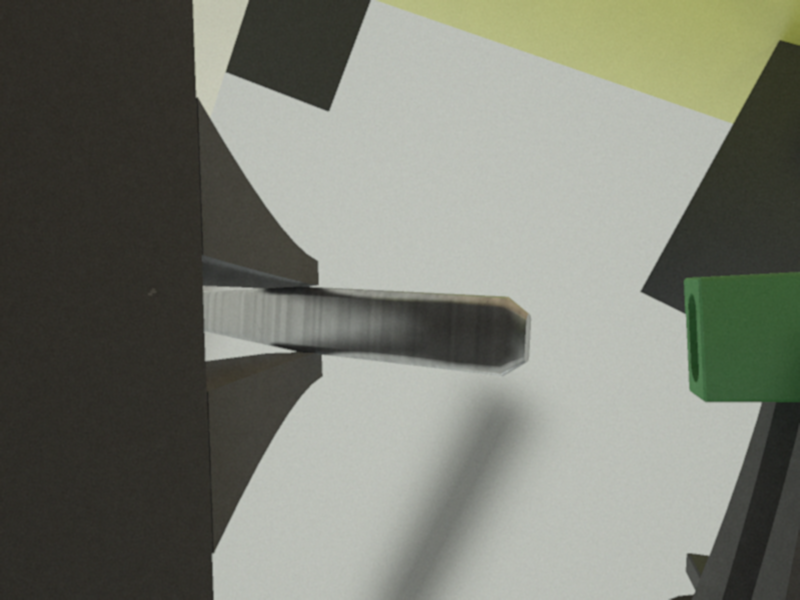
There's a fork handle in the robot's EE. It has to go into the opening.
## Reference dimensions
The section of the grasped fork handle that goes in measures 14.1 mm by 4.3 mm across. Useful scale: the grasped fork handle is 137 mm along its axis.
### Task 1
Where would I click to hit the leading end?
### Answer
(527, 338)
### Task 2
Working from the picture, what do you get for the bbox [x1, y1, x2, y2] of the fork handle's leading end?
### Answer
[524, 313, 531, 362]
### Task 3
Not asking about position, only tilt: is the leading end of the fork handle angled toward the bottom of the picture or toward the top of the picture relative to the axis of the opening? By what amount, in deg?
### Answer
6° down
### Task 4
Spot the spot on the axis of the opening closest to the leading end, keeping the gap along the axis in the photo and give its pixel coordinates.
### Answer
(529, 342)
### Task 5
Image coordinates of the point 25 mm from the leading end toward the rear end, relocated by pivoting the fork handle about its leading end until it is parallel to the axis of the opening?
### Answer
(387, 342)
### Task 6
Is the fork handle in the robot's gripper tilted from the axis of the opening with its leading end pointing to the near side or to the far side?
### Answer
near side
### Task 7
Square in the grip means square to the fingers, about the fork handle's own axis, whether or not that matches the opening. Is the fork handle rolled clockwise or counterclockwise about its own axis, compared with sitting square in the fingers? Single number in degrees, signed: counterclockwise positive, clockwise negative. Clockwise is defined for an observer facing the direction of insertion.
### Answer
1
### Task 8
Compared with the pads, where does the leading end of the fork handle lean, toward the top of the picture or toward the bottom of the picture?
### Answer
down
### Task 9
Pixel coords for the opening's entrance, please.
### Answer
(693, 337)
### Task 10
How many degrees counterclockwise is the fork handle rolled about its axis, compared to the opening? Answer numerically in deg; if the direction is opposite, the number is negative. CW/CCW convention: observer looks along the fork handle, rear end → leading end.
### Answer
2
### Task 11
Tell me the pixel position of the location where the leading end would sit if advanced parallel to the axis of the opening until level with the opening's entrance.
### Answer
(707, 332)
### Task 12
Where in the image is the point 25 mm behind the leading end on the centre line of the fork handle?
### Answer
(402, 327)
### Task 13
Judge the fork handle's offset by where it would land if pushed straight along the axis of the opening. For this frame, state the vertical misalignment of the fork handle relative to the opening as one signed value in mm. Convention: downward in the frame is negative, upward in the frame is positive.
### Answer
+0.8 mm
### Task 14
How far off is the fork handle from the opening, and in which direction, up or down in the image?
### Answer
0.8 mm up
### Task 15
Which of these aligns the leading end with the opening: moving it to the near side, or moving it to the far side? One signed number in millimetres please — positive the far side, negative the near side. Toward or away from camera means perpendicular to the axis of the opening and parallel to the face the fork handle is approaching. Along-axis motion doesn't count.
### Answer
10.1
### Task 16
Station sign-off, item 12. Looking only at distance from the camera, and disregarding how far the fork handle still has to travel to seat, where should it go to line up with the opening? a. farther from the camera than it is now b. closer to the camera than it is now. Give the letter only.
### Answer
a
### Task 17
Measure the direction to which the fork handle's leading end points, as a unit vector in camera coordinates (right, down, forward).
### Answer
[0.86, 0.05, -0.50]
